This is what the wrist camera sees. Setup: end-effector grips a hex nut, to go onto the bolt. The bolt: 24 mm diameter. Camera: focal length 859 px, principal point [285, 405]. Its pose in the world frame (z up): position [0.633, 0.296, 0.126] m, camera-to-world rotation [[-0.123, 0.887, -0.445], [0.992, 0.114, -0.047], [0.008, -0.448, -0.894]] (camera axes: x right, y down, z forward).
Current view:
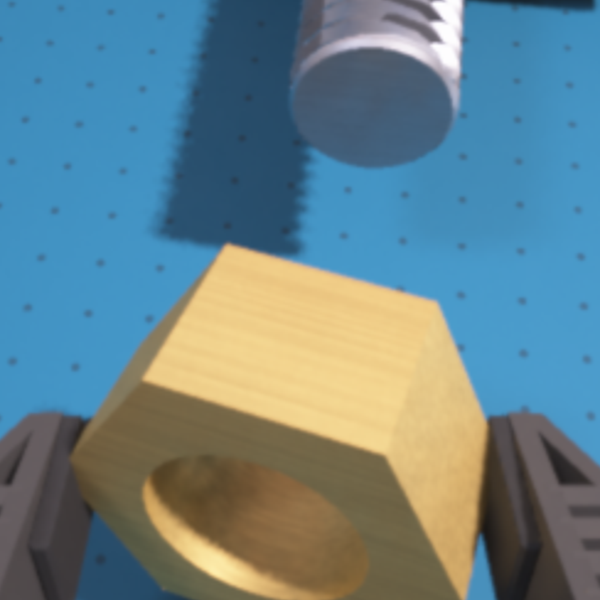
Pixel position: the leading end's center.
[313, 395]

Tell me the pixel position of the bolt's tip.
[371, 112]

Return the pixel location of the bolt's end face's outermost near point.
[380, 46]

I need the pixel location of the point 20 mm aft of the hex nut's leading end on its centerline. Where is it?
[254, 531]

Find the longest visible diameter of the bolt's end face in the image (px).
160 px

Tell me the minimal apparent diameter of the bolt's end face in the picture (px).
121 px

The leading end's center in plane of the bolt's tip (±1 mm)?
No

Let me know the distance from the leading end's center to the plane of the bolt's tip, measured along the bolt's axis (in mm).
42.4 mm

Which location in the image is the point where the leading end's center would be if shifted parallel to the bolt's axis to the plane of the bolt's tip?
[346, 127]

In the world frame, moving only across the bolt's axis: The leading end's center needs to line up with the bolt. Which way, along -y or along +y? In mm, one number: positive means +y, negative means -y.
3.3

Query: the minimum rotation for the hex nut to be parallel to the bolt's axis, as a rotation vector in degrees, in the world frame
[0, 14, 12]

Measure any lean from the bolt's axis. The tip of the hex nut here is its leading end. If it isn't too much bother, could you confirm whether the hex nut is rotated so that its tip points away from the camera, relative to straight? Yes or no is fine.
Yes

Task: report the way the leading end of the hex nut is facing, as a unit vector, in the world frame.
[-0.95, 0.21, -0.24]

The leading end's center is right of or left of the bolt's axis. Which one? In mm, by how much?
Left, 3.3 mm

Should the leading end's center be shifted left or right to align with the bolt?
Right

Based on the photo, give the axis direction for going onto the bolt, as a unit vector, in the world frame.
[-1.00, 0.00, 0.00]

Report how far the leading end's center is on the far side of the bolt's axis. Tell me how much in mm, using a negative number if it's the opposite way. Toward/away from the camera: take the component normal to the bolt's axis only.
3.2

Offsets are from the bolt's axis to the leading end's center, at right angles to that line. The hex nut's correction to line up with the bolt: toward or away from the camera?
Toward

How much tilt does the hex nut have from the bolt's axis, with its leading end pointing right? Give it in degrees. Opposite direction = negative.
12

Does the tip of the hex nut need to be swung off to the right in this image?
No.
